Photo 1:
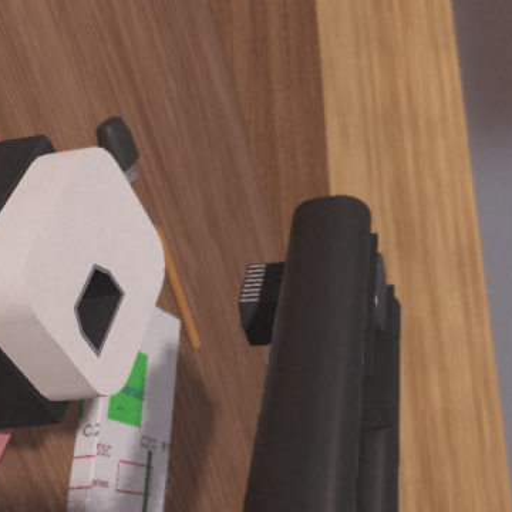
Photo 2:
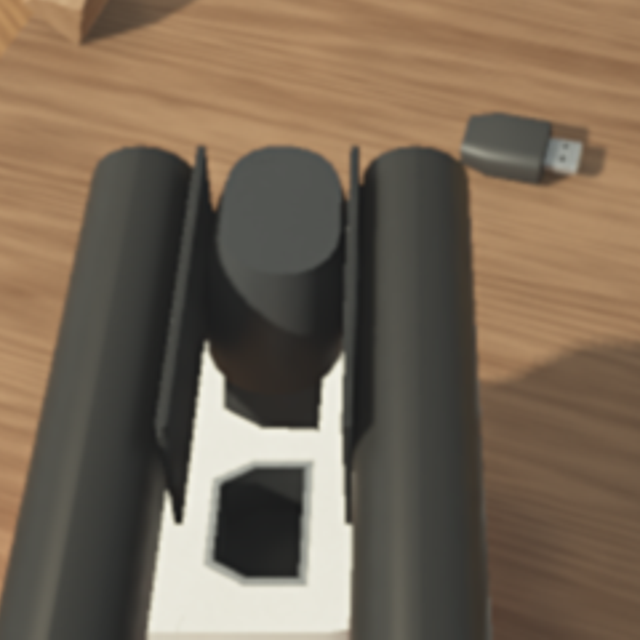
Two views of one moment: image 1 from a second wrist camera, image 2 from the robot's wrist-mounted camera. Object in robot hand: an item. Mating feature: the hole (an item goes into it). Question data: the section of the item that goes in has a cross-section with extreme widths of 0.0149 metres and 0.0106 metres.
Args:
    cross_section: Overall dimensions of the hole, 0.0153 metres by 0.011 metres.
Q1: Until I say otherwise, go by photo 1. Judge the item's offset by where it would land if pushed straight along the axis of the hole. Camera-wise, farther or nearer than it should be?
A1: Farther
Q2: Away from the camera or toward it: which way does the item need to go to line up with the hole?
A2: toward
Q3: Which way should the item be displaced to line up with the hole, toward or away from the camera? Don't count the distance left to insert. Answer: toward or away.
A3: toward
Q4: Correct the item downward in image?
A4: No
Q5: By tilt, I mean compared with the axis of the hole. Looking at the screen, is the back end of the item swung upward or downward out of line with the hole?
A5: downward
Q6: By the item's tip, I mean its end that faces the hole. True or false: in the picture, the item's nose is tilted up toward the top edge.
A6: True
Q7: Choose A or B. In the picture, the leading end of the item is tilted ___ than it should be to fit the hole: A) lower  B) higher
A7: B
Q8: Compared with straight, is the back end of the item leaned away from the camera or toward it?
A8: Away from the camera
